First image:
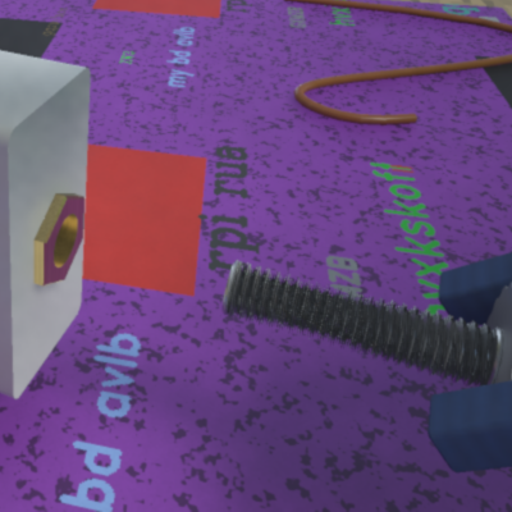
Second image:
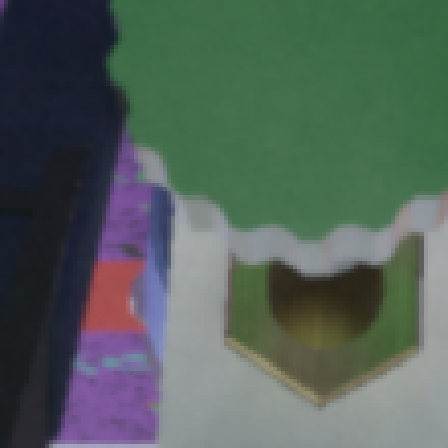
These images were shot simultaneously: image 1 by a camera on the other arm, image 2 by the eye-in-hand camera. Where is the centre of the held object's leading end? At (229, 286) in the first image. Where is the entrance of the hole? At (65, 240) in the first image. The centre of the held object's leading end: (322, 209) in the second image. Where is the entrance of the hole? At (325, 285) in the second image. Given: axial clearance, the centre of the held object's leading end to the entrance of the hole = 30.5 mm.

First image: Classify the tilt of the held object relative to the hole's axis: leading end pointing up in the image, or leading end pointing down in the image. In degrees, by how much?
2° down
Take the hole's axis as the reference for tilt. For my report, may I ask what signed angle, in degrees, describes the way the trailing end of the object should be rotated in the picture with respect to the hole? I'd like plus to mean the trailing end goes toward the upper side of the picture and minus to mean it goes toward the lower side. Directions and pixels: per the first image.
-2°
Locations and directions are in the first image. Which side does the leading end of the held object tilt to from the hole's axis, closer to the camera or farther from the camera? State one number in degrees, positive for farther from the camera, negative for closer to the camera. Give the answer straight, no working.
-1
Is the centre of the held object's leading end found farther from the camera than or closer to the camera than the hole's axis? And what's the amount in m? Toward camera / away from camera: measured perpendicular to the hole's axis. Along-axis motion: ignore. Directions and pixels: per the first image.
0.000 m
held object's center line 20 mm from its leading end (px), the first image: (354, 321)
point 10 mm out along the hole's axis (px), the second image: (327, 262)
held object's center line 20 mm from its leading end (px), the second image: (318, 148)
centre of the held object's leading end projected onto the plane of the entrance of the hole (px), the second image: (315, 287)
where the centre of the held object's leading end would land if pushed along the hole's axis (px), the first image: (67, 237)
